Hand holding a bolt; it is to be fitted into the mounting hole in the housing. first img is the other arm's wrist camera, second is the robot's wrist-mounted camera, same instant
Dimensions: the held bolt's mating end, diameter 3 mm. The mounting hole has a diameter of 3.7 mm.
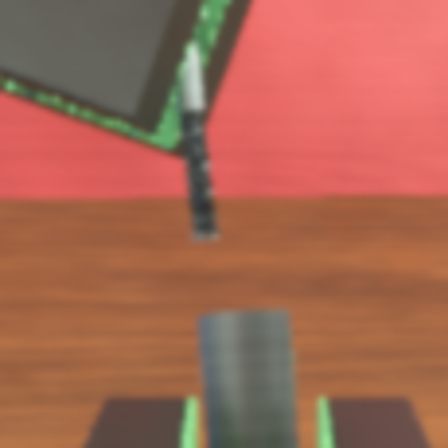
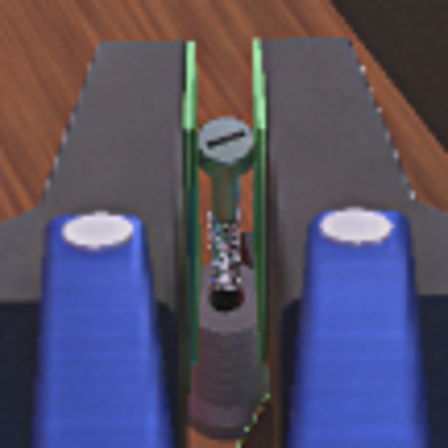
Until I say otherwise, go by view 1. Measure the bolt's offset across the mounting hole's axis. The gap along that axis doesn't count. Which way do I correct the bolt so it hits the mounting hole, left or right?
right

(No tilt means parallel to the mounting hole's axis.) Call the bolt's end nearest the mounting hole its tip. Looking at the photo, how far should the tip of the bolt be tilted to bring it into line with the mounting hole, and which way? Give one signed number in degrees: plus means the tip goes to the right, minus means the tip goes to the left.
-3°

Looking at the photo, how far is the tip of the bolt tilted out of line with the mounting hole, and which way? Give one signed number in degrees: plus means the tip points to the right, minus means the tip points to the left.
3°
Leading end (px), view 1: [206, 238]
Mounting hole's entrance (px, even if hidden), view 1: [243, 314]
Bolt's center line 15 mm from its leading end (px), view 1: [188, 94]
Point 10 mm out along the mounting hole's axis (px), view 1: [236, 217]
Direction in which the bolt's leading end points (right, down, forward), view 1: [0.12, 0.99, 0.06]
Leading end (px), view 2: [224, 279]
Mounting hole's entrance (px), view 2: [225, 296]
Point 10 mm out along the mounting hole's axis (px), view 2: [224, 244]
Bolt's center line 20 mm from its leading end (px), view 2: [225, 169]
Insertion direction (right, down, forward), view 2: [0.02, 0.62, 0.78]
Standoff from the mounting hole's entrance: 8.2 mm
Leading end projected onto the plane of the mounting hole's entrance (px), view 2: [225, 321]
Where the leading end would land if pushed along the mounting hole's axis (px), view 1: [212, 317]
